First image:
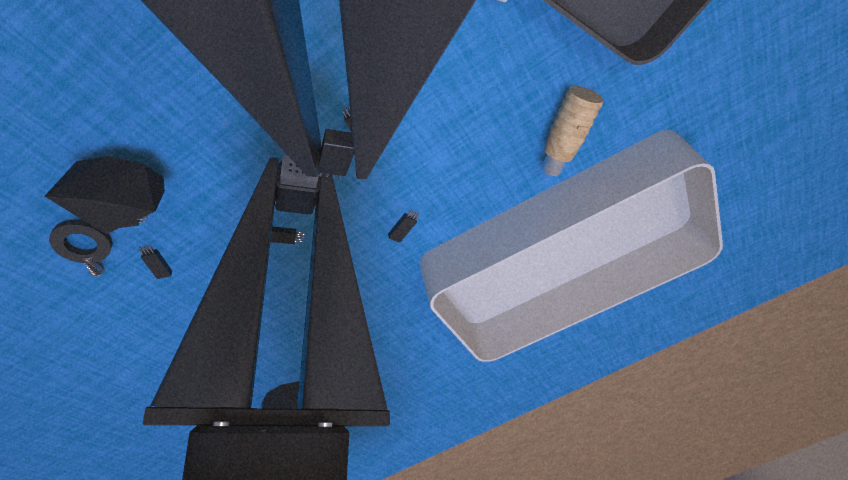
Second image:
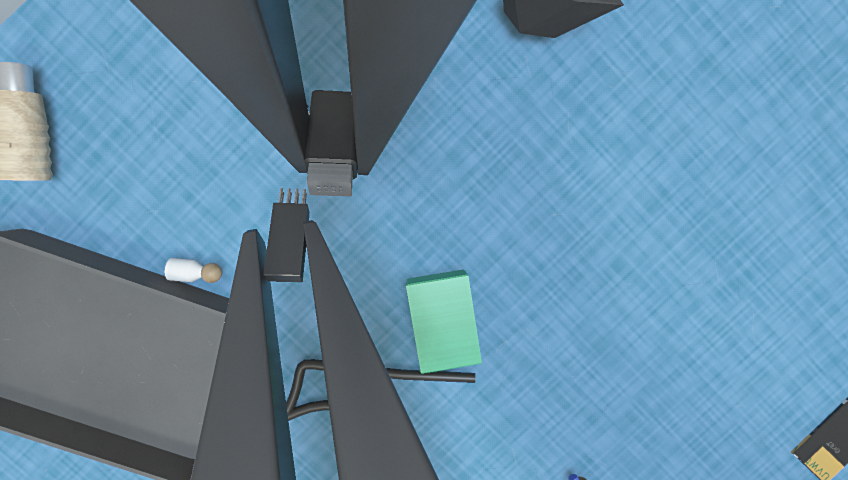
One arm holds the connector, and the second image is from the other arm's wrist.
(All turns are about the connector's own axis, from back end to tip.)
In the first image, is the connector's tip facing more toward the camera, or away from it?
away
